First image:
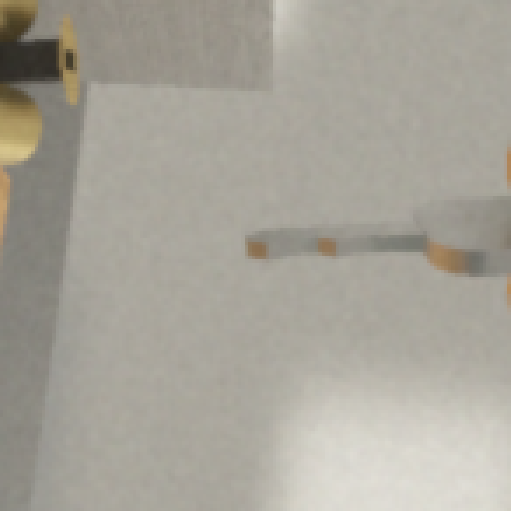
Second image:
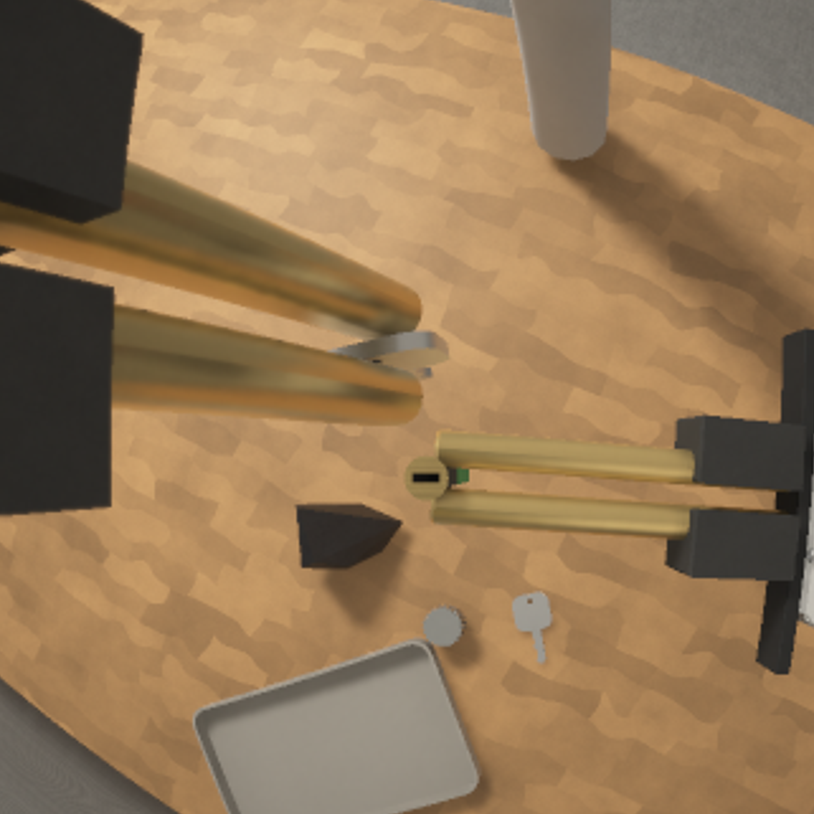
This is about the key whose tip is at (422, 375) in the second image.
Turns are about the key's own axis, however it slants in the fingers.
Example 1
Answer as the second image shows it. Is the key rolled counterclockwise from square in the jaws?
Yes
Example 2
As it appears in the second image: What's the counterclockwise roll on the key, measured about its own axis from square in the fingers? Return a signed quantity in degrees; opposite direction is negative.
10
